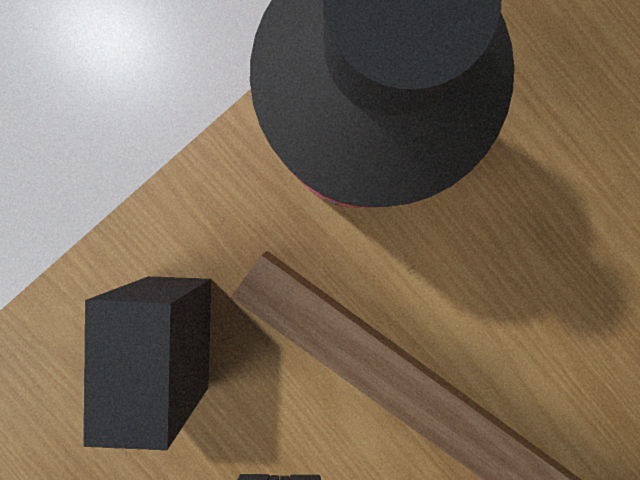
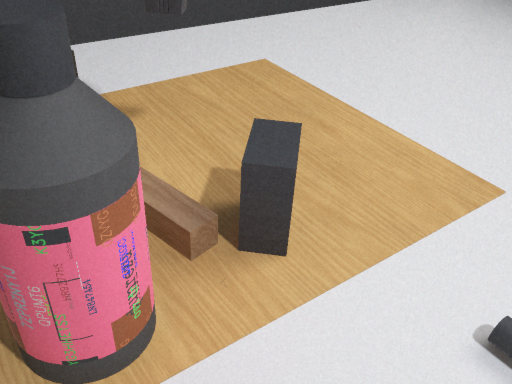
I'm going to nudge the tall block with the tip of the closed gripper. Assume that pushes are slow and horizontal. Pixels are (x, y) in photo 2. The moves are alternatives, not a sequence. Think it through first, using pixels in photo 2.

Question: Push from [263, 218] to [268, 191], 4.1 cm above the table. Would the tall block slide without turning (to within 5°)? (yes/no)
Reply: Center of mass: [270, 186]
The line of the push goes through the center of mass.
That leaves almost no lever to turn it.
Answer: yes

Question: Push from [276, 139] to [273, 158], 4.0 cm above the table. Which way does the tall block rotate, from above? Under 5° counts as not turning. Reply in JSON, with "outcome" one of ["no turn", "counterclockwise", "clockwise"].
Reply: Center of mass: [270, 186]
The line of the push goes through the center of mass.
That leaves almost no lever to turn it.
Answer: {"outcome": "no turn"}

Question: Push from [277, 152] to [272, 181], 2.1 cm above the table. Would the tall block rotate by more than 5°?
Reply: Center of mass: [270, 186]
The line of the push goes through the center of mass.
That leaves almost no lever to turn it.
Answer: No.

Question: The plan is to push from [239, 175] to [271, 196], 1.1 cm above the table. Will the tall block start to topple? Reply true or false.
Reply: Center of mass: [270, 186]
The push is 1.1 cm up, and the edge of the base is 2.4 cm past the center of mass.
Tipping takes table friction over about 2.2, and most tables have less.
Answer: false
